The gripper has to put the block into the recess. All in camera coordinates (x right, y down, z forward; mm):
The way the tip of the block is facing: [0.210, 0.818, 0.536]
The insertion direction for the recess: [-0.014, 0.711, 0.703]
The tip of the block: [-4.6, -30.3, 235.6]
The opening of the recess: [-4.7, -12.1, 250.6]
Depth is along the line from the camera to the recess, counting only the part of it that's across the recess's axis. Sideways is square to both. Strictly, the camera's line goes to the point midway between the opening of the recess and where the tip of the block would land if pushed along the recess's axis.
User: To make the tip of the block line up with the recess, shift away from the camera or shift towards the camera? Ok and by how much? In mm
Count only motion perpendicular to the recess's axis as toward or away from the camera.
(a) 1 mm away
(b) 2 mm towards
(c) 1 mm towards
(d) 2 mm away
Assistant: b
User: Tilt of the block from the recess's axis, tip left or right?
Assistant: Right
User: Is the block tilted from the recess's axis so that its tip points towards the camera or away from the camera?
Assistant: Towards
